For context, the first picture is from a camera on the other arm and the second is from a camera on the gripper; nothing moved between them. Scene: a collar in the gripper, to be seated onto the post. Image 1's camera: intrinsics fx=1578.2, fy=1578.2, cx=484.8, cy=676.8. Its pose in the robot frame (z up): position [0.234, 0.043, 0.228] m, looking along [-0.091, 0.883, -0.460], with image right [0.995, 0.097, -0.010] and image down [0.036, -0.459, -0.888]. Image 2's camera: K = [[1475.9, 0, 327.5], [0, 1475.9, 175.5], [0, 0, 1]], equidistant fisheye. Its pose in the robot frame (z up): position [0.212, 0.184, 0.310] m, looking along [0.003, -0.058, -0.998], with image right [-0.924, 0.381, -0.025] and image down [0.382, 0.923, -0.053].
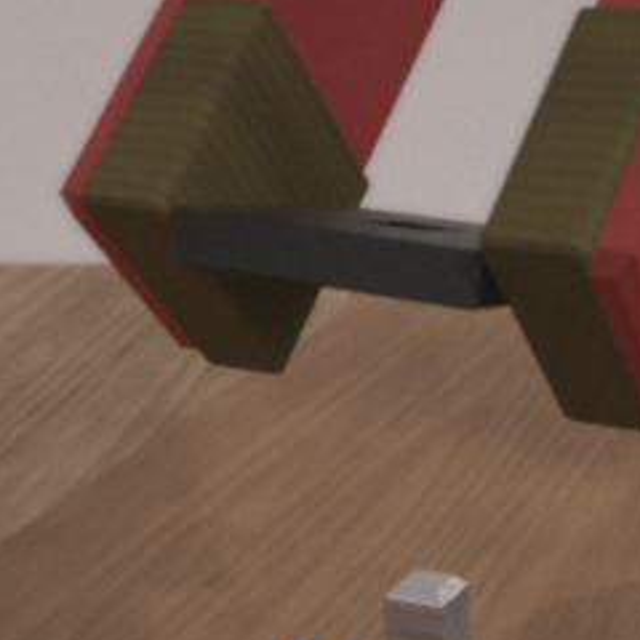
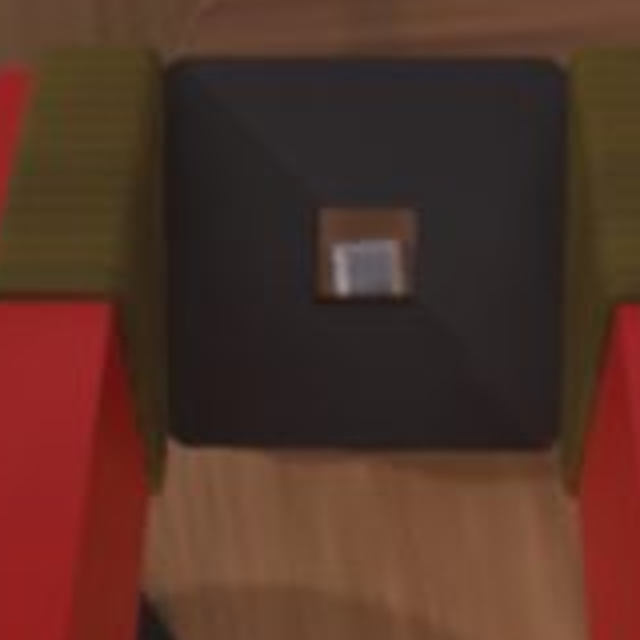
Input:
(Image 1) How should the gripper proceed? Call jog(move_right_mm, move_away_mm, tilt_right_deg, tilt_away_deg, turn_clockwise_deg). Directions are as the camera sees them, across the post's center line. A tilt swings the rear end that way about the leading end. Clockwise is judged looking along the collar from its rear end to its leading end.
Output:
jog(1.1, 2.3, -6, -8, -5)
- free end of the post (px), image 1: [426, 579]
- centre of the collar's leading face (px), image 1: [405, 279]
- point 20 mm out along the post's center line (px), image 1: [420, 385]
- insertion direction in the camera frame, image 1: [0.01, 0.89, 0.46]
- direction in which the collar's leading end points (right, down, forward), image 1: [-0.10, 0.94, 0.33]
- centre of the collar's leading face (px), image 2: [366, 248]
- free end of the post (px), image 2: [368, 275]
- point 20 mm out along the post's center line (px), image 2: [369, 278]
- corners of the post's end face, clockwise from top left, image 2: [345, 255], [388, 252], [391, 294], [348, 297]
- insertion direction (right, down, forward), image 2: [0.03, 0.05, 1.00]
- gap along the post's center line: 30.5 mm
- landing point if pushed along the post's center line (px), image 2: [365, 249]
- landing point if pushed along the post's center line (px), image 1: [416, 589]
